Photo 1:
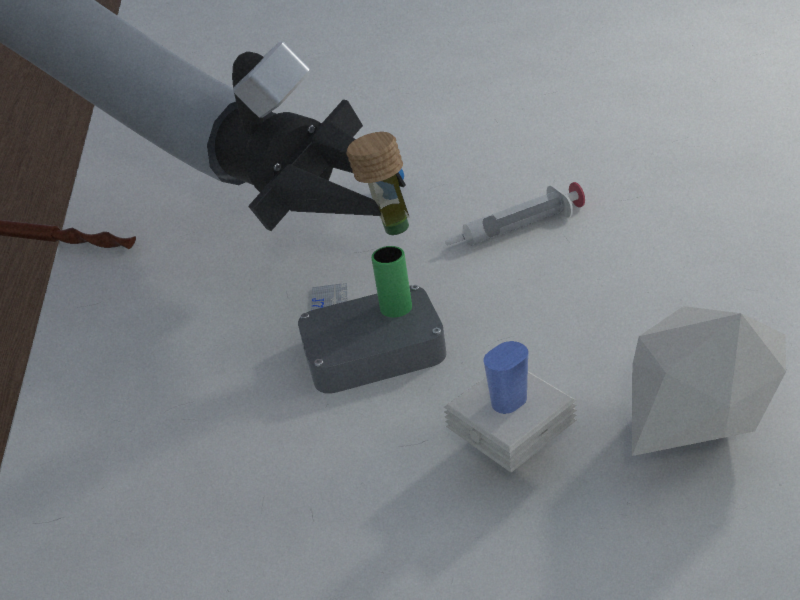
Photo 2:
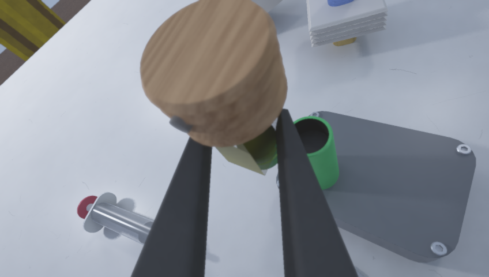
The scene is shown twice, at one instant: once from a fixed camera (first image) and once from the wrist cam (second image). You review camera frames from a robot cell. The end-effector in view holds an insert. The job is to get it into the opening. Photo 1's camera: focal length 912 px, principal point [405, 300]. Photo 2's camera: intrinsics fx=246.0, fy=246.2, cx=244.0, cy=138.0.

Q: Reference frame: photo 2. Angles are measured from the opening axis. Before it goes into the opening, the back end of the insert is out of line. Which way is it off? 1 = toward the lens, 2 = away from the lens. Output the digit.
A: 1
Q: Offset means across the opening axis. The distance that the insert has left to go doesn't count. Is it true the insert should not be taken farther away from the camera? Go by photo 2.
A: No
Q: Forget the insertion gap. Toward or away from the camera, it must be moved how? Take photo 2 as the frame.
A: Away from the camera
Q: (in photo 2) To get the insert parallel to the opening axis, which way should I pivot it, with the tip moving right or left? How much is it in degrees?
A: Right, 3 deg
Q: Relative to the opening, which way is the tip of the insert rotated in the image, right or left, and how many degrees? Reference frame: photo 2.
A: Left, 3 degrees
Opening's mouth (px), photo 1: [387, 254]
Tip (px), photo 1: [397, 228]
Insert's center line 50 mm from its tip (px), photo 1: [374, 156]
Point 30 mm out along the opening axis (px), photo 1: [380, 211]
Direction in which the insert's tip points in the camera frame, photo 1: [0.26, 0.78, 0.57]
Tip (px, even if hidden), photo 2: [264, 152]
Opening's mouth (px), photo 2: [307, 135]
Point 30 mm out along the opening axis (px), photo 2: [292, 88]
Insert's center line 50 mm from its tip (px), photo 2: [216, 71]
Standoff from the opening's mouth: 6 mm
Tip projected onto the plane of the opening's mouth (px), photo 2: [268, 159]
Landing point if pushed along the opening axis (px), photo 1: [398, 237]
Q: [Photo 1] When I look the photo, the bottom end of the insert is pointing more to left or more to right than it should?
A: right
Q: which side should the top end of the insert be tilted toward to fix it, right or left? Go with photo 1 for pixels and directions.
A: right
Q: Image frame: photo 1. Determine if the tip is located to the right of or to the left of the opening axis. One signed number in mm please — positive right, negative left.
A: 8
